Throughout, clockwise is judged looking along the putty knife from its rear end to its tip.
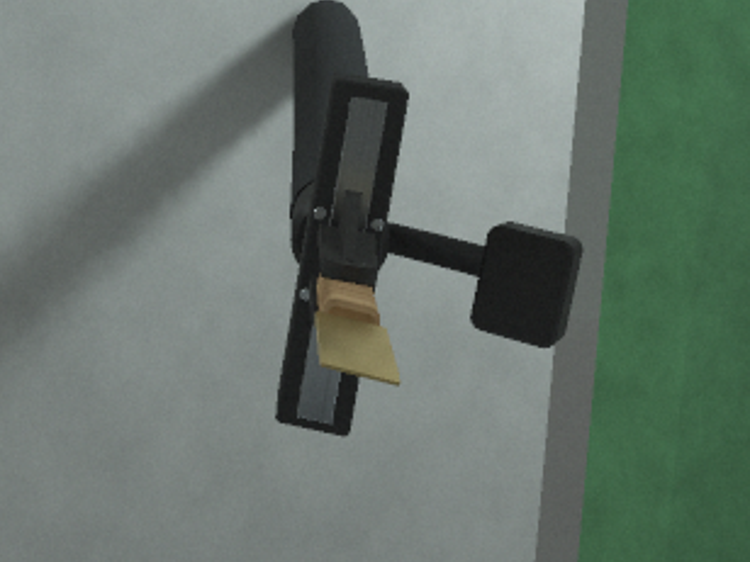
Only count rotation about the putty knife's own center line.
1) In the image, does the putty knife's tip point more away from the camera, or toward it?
toward
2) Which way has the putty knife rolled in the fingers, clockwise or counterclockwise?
counterclockwise
